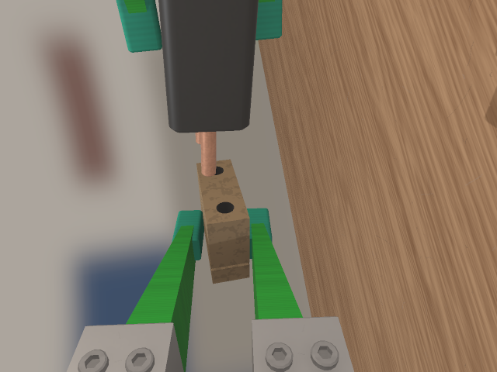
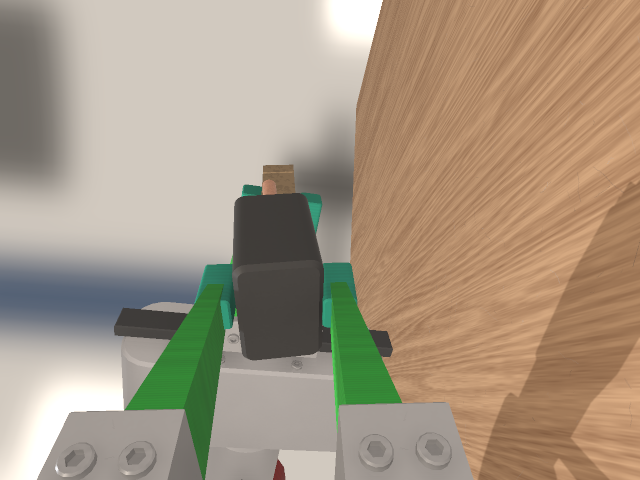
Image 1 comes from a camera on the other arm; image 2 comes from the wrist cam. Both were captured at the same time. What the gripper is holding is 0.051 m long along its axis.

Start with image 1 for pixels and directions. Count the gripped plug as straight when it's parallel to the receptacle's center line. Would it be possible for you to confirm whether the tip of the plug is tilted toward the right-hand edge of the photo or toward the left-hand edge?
It is tilted toward the left-hand edge.
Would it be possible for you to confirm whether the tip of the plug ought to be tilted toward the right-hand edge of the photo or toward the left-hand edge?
It ought to be tilted toward the right-hand edge.
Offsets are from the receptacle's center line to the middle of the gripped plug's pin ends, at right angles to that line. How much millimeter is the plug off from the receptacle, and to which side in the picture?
3.9 mm to the left
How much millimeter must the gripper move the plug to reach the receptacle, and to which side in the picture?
3.9 mm to the right
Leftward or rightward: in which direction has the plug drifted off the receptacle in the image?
Leftward
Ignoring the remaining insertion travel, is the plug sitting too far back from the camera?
Yes.
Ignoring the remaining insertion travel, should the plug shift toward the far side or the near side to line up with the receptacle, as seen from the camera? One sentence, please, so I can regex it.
It should shift toward the near side.
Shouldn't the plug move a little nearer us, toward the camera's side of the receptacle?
Yes
